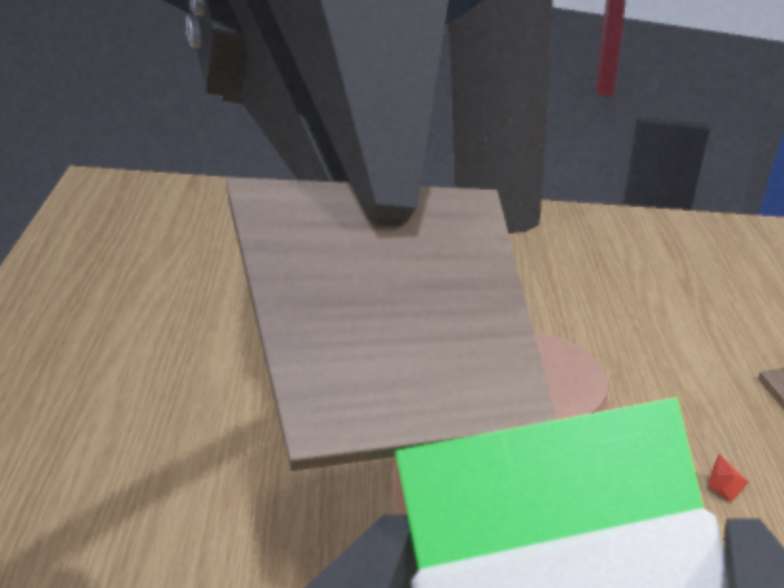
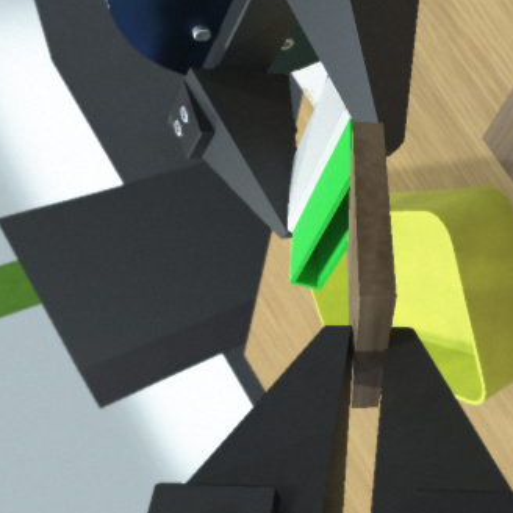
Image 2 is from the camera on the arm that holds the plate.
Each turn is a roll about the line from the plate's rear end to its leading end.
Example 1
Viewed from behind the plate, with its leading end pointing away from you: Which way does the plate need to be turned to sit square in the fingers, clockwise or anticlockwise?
anticlockwise

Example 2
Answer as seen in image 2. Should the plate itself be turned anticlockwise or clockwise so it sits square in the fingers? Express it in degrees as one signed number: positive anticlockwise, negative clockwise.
7

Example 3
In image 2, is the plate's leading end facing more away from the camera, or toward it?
away

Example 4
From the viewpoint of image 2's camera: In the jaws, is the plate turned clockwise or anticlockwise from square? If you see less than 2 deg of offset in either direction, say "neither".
clockwise

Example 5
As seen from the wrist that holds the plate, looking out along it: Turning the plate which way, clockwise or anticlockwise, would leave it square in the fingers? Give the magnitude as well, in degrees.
anticlockwise, 7 deg
